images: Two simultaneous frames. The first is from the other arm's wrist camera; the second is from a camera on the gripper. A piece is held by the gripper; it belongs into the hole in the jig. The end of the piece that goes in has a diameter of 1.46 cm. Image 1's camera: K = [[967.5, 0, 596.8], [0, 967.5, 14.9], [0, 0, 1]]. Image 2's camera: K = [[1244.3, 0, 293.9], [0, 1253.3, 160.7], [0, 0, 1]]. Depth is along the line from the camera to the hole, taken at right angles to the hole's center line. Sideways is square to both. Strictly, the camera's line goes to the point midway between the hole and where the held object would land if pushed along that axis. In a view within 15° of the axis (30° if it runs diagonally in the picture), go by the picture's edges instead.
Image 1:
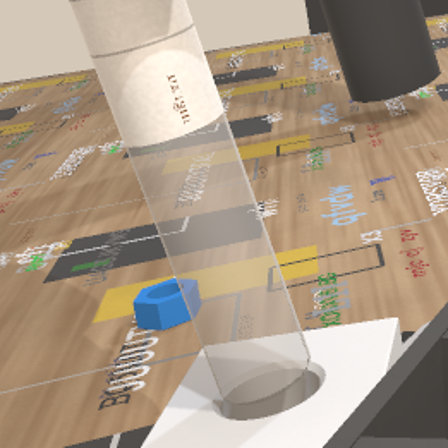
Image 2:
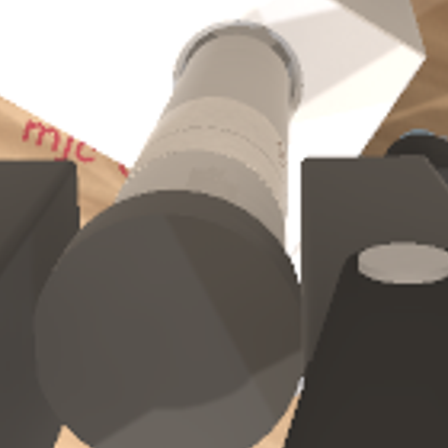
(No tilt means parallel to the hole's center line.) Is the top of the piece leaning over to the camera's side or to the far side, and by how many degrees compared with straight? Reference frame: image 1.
To the camera's side, 2 degrees.

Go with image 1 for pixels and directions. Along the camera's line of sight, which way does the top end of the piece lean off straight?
Toward the camera

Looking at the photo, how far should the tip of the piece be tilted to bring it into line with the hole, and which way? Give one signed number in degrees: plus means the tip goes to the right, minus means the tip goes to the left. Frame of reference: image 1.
-8°

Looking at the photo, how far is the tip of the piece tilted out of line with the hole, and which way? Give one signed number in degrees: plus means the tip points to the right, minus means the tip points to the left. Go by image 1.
8°
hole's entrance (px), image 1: (269, 388)
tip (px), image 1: (267, 378)
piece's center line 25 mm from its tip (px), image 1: (217, 243)
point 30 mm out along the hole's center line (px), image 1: (238, 215)
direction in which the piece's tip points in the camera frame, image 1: [0.23, 0.94, 0.24]
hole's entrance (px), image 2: (237, 83)
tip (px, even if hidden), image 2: (236, 87)
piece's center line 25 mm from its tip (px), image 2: (226, 126)
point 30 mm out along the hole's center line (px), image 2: (224, 168)
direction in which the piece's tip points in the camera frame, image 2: [0.00, -0.24, 0.97]
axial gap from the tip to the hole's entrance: 1.9 mm
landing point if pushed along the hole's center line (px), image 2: (237, 83)
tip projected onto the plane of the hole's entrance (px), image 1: (269, 388)
